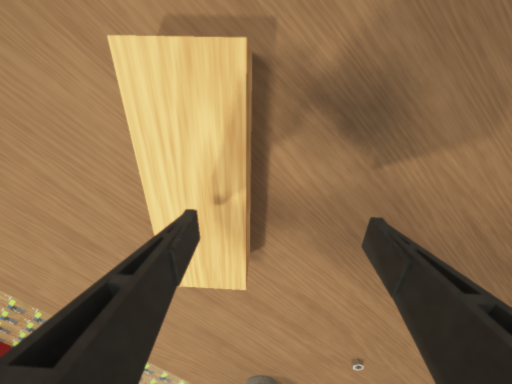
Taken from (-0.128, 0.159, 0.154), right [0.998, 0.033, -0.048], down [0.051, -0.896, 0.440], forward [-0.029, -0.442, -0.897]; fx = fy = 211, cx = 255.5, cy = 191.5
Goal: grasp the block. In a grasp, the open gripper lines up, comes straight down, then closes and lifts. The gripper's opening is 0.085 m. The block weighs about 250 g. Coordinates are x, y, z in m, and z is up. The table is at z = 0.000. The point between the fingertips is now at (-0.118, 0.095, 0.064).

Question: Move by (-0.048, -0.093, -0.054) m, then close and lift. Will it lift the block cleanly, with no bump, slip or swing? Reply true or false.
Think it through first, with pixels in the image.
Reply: Open fingertips: (174, 270) and (263, 275)
Their height above the table: 0.011 m
Way in: clear.
Between the pads: nothing. They close 0.008 m to the side of it.
Answer: false

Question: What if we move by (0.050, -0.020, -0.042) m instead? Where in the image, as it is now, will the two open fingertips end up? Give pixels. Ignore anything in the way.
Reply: (286, 217) and (404, 223)

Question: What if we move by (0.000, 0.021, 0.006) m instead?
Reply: (190, 193) and (384, 201)

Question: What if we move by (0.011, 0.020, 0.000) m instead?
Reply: (218, 191) and (400, 198)

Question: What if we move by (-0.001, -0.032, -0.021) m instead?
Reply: (210, 245) and (337, 251)
